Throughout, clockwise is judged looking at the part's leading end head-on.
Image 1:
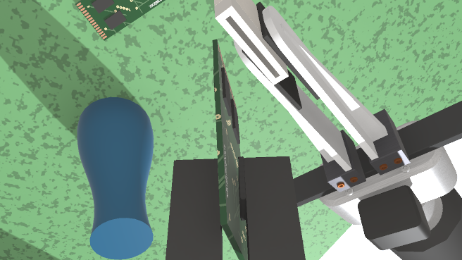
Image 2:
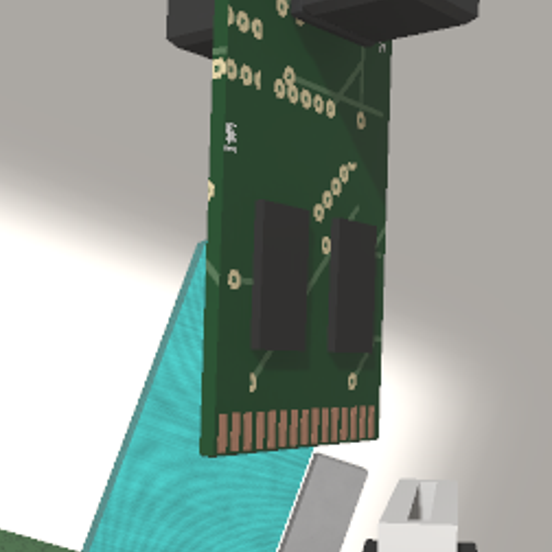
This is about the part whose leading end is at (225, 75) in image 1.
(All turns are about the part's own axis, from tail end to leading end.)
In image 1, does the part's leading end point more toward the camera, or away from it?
away
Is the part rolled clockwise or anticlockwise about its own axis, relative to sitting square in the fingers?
clockwise
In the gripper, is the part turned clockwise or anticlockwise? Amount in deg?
clockwise, 11°
